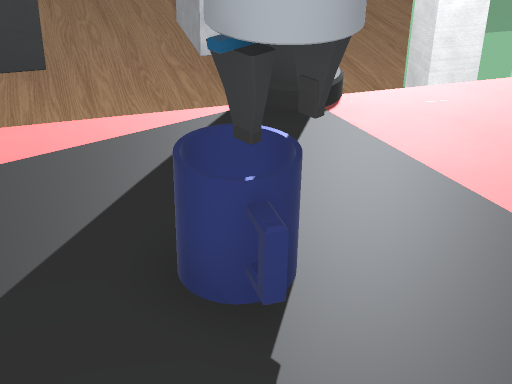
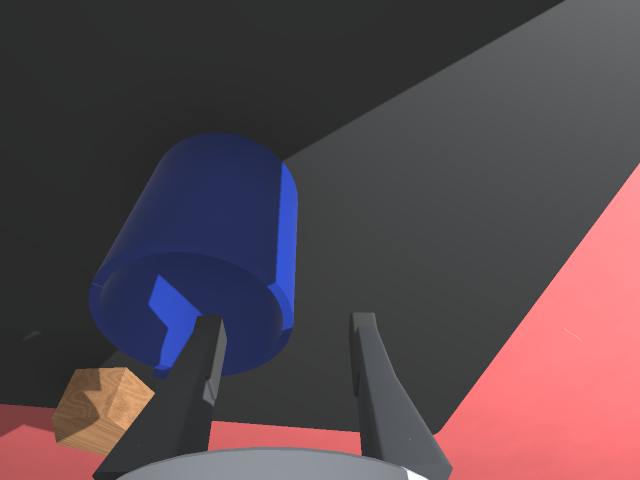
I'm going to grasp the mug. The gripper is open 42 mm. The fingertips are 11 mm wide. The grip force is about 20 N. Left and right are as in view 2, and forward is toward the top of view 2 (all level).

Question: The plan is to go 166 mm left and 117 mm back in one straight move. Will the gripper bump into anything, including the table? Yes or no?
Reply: No
